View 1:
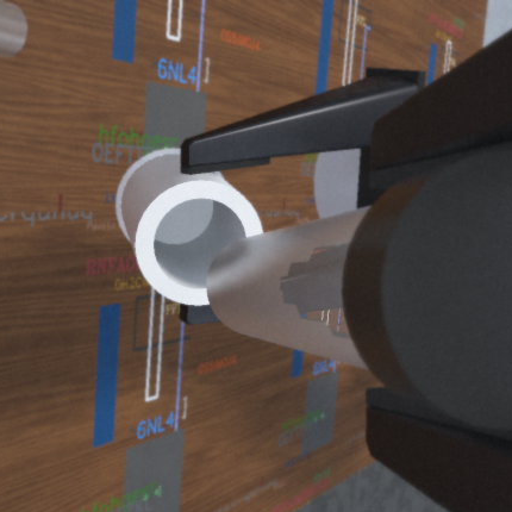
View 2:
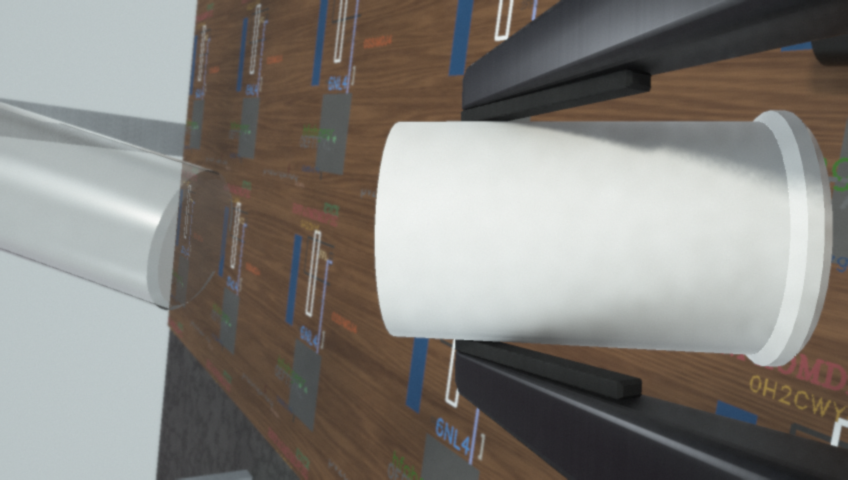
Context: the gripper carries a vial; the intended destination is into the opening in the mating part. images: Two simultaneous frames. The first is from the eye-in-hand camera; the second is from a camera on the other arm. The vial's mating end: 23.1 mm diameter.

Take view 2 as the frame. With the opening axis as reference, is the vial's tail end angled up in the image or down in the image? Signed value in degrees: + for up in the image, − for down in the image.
16.0
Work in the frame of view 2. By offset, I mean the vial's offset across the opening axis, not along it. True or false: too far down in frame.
True
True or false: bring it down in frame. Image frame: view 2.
False
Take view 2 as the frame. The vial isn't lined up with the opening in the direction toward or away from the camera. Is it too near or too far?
Too near
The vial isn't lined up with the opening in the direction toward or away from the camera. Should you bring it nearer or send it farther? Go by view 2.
Farther
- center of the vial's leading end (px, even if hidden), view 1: (254,286)
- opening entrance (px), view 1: (200,244)
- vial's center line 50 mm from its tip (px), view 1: (316,287)
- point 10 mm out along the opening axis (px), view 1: (207,253)
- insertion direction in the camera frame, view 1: [-0.30, -0.28, 0.91]
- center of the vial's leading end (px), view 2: (198,242)
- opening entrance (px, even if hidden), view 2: (400,229)
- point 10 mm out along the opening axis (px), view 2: (340,227)
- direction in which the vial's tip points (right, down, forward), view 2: [0.94, 0.30, -0.16]
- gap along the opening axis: 3.1 cm
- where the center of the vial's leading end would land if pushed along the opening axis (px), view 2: (389,248)
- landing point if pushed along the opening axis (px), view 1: (229,254)
